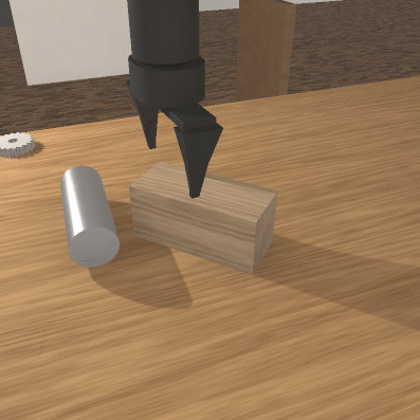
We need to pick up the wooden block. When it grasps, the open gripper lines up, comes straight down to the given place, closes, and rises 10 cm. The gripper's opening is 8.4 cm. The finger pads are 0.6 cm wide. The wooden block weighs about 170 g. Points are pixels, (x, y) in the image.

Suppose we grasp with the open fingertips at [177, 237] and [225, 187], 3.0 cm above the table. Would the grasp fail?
No
